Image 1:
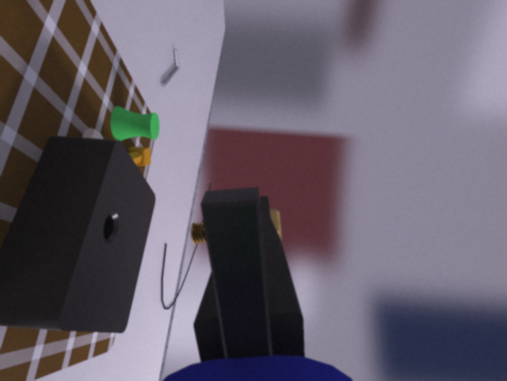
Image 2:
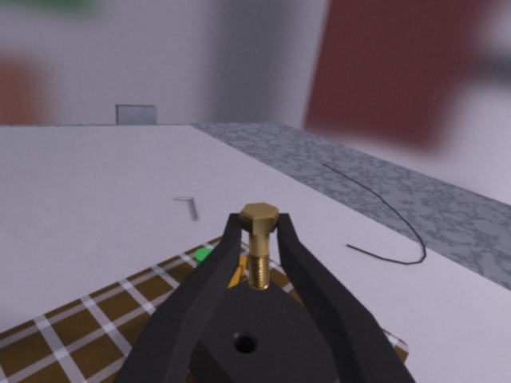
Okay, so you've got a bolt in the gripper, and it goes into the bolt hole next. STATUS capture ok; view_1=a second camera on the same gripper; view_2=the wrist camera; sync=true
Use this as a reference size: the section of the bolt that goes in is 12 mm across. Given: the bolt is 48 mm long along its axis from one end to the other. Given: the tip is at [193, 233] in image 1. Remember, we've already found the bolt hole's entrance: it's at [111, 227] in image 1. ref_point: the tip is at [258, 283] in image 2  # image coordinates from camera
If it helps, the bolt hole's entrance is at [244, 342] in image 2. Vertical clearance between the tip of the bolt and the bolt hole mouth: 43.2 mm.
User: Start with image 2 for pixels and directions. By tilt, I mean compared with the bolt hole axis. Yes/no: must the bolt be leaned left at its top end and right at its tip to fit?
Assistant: no
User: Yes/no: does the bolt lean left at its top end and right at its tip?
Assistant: yes
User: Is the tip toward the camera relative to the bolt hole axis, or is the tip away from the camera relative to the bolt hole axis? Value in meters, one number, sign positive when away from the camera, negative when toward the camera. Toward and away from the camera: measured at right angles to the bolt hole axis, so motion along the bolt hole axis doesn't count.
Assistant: 0.0043
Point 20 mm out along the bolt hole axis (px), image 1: [148, 229]
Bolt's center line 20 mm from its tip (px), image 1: [229, 230]
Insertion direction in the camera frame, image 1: [-1.00, -0.07, 0.01]
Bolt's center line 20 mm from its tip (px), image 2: [259, 254]
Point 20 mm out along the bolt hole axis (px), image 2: [249, 318]
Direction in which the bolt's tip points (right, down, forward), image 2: [0.00, 0.93, 0.36]
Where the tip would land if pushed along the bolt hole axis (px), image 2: [248, 337]
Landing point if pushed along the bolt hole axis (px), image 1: [115, 227]
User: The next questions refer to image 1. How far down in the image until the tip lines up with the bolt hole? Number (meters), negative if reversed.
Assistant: 0.0000
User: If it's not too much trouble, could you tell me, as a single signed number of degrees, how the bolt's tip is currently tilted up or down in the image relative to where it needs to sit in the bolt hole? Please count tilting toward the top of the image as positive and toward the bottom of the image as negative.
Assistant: -8°
